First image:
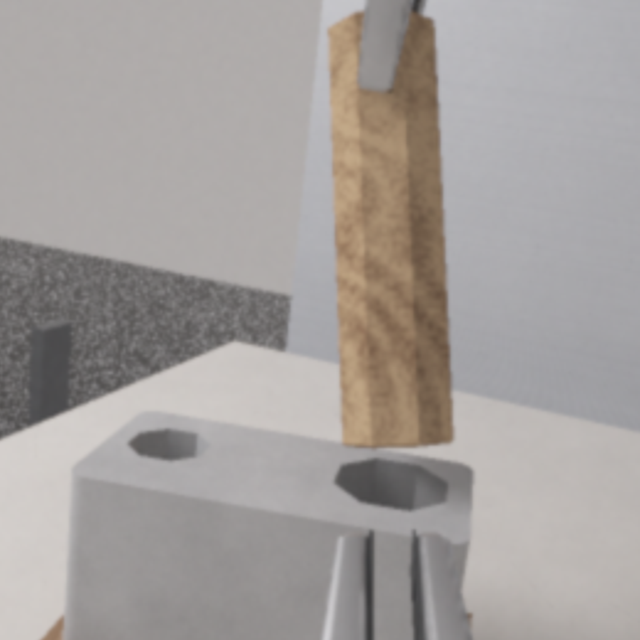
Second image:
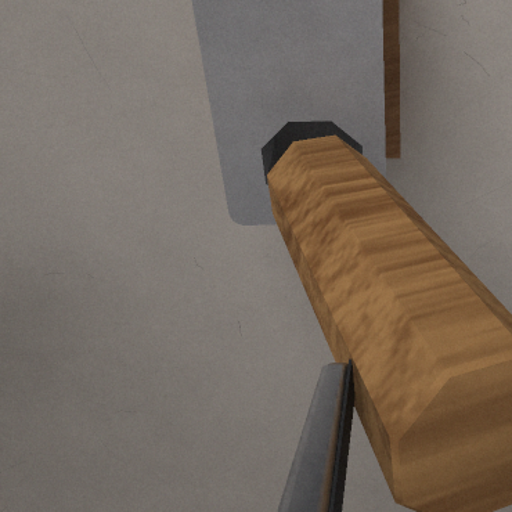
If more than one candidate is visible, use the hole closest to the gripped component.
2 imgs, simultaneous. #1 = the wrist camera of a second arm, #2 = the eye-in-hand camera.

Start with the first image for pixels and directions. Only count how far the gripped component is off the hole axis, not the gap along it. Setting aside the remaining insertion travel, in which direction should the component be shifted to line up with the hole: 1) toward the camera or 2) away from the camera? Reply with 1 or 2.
1

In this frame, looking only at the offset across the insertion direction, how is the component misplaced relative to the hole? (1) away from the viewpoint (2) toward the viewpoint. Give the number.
1

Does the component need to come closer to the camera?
Yes.

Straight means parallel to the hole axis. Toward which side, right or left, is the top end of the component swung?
left

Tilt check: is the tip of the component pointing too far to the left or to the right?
right

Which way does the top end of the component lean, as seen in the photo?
Left

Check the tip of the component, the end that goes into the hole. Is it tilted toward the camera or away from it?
Toward the camera

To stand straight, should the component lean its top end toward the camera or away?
toward
